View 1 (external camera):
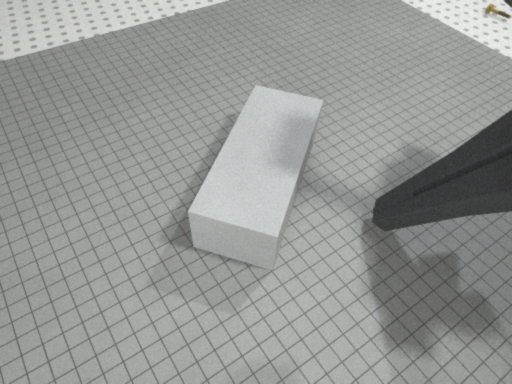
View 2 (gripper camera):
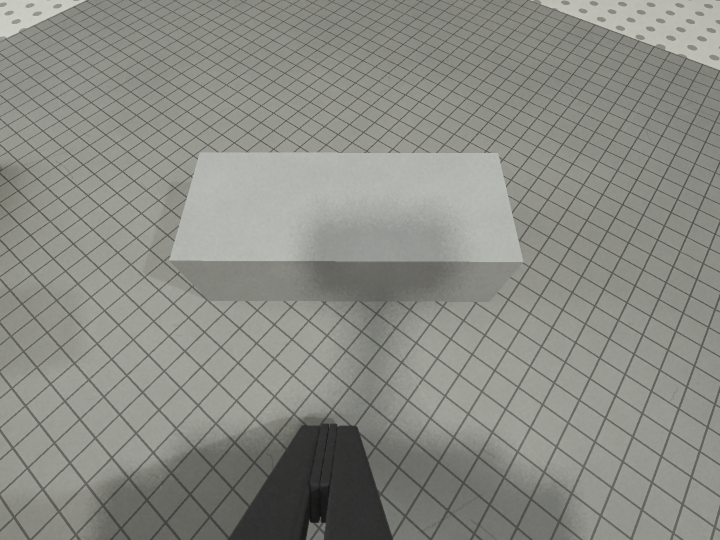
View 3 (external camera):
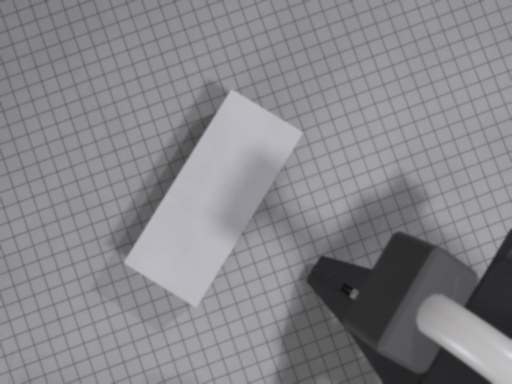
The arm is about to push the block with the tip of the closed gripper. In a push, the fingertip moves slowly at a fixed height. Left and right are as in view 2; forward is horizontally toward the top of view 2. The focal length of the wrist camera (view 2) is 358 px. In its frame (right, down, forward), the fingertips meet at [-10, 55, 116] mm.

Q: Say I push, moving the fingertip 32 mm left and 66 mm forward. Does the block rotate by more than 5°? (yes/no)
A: yes

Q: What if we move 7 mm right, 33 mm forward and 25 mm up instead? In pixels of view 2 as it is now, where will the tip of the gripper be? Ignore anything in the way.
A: [348, 315]
